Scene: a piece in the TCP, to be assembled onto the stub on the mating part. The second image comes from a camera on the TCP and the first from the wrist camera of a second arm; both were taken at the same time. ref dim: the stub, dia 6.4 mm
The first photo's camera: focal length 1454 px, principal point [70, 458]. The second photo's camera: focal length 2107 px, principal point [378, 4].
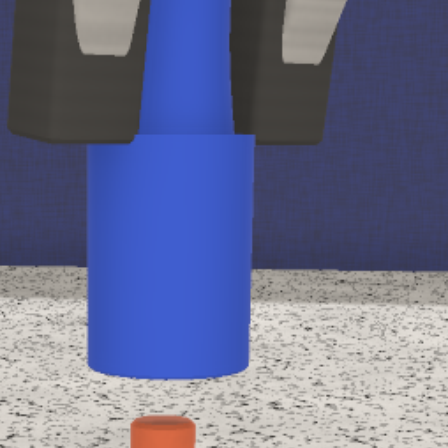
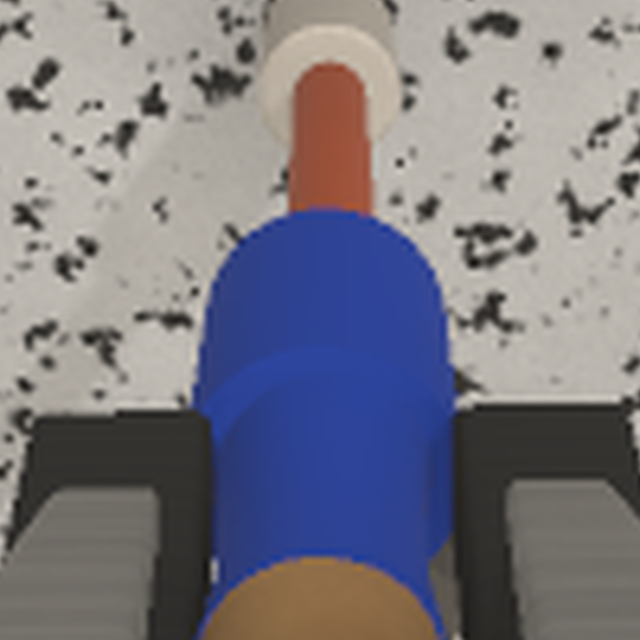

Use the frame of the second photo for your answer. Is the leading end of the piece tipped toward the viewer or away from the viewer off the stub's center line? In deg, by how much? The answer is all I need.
0.8 deg toward

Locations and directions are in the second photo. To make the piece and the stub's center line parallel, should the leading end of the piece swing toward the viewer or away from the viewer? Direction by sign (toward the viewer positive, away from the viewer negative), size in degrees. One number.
-0.8

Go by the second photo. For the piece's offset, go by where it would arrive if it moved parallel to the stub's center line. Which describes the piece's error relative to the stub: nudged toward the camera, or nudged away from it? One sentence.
It's nudged away from the camera.

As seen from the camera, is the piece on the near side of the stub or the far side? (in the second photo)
far

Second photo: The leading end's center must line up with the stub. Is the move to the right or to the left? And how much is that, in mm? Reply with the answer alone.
0.5 mm right
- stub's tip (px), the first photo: [163, 419]
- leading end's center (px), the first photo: [167, 366]
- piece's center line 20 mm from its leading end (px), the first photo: [170, 155]
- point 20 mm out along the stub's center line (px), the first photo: [165, 213]
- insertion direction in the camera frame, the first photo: [0.00, 0.98, 0.20]
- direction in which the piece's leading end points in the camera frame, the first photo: [0.00, 0.98, 0.22]
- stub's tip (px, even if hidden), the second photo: [332, 271]
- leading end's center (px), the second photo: [325, 320]
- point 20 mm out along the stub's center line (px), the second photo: [334, 395]
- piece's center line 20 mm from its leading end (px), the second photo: [323, 462]
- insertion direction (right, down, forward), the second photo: [-0.03, -0.24, 0.97]
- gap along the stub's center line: 5.4 mm
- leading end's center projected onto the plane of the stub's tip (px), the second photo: [325, 289]
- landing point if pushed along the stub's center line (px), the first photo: [167, 422]
